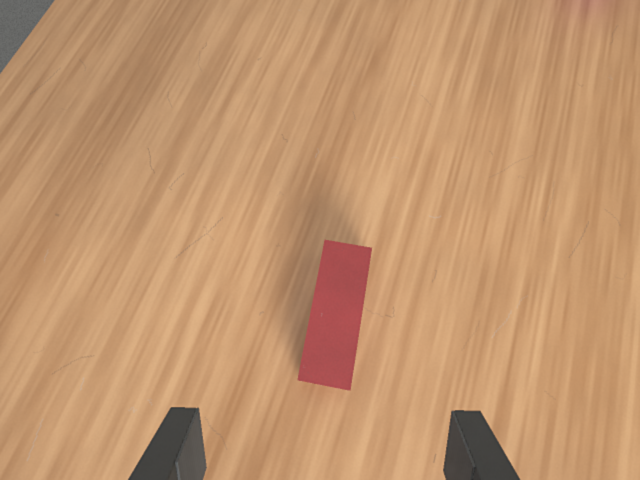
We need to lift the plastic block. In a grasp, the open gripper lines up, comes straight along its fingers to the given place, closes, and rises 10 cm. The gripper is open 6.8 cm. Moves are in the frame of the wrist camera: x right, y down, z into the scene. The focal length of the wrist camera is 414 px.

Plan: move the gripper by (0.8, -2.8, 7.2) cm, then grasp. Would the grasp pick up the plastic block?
Yes
